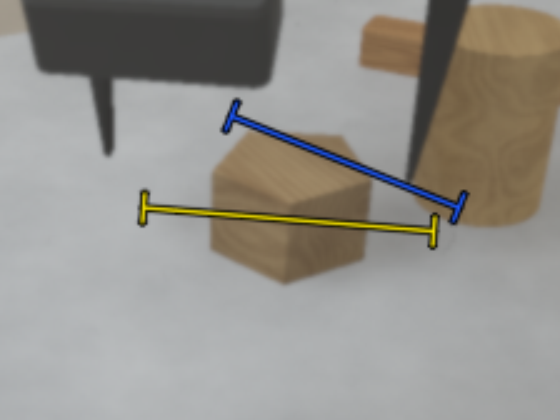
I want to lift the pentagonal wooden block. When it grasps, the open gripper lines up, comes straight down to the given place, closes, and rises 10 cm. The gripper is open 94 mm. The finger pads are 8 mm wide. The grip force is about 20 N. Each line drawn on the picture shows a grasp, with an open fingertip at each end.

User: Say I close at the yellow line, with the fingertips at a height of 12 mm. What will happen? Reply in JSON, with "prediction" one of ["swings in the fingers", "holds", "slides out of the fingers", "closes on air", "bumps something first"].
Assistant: {"prediction": "holds"}
